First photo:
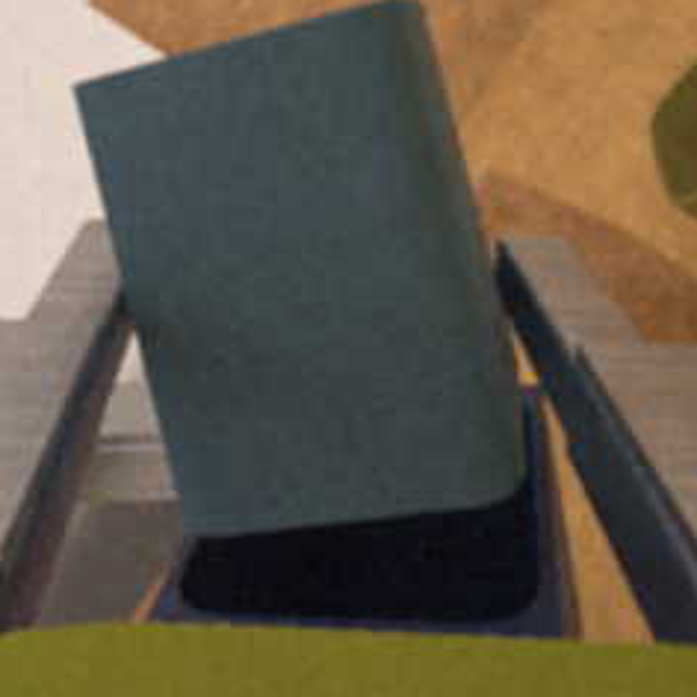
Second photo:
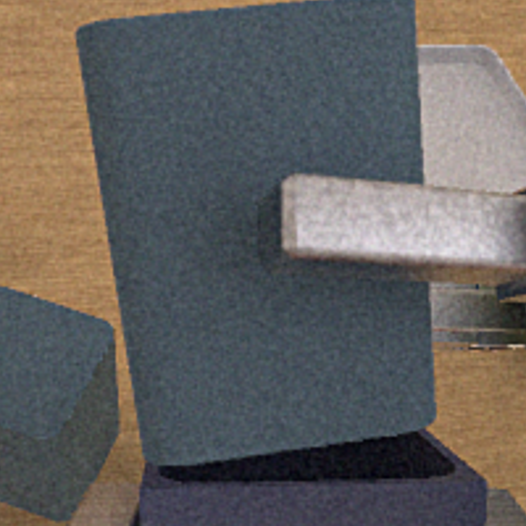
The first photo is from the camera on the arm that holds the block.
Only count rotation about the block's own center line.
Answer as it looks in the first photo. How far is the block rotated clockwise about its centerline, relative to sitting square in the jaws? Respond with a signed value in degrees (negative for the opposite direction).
14

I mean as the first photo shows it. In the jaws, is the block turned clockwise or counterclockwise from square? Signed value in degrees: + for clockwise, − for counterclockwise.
14

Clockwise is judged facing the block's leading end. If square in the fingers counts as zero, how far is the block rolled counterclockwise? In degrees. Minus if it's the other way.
14
